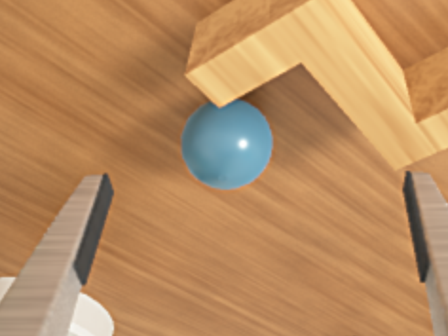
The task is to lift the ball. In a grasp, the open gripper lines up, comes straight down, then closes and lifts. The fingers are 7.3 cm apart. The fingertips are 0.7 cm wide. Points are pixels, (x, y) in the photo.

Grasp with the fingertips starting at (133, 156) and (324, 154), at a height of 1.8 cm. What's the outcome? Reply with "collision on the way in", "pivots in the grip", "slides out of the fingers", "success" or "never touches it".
success
